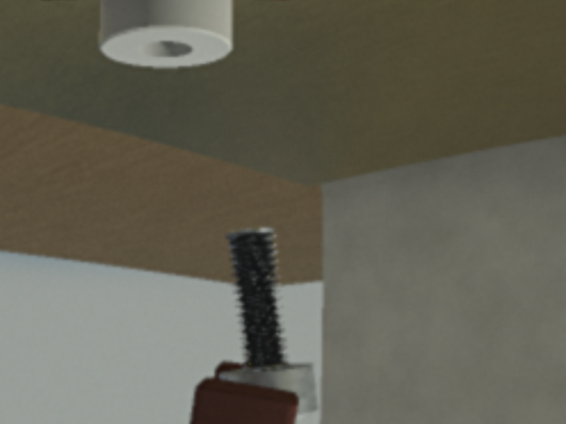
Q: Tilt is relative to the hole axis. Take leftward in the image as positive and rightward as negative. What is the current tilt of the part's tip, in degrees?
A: 7°
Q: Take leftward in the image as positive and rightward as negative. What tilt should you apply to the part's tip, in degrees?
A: -7°
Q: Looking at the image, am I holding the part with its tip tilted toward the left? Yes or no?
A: Yes
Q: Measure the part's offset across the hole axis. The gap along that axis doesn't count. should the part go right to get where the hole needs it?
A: no
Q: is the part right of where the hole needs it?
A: yes
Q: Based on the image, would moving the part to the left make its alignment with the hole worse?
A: No
